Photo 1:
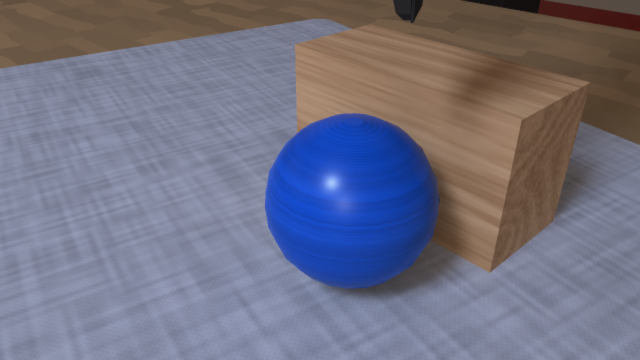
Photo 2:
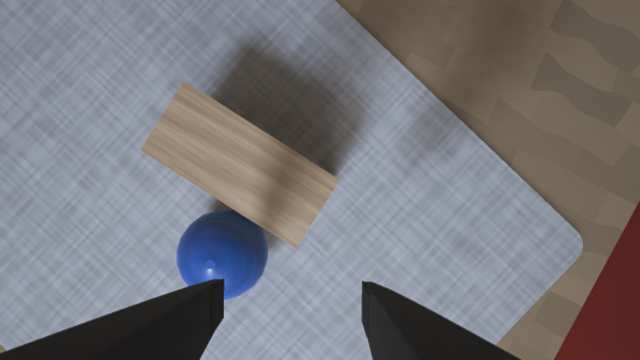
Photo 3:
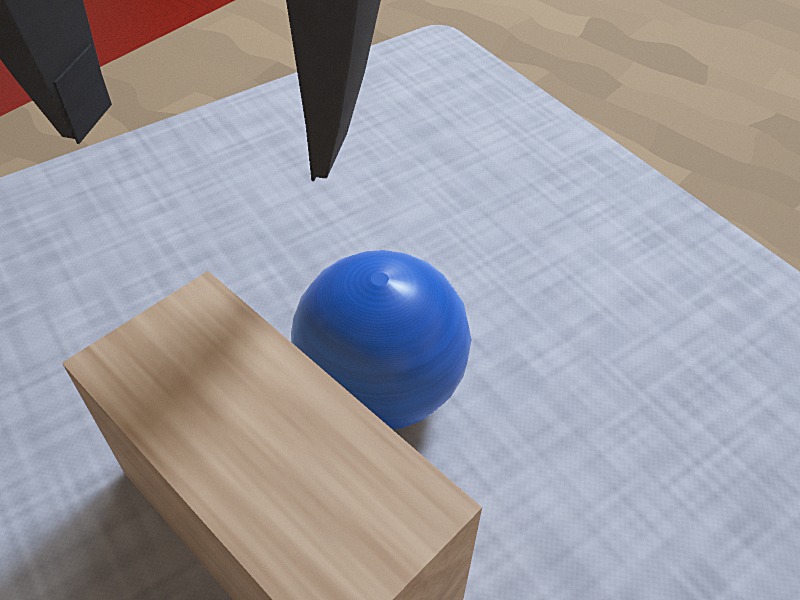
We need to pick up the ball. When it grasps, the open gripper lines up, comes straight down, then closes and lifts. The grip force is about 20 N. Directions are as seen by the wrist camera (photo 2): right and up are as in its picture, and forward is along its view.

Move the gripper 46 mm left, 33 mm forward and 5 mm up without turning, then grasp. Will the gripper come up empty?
Yes.

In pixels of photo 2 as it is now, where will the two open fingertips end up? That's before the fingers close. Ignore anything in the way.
(154, 268) and (267, 270)

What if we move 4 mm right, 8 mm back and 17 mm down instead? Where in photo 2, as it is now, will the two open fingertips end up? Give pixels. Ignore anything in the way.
(227, 346) and (372, 348)

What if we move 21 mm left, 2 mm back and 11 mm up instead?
(173, 275) and (313, 277)

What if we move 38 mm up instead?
(224, 212) and (361, 214)

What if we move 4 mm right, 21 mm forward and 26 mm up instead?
(244, 232) and (365, 234)

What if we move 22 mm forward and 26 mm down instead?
(235, 336) and (356, 338)

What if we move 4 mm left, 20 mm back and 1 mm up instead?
(199, 313) and (357, 316)

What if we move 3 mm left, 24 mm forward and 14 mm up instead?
(230, 255) and (350, 257)
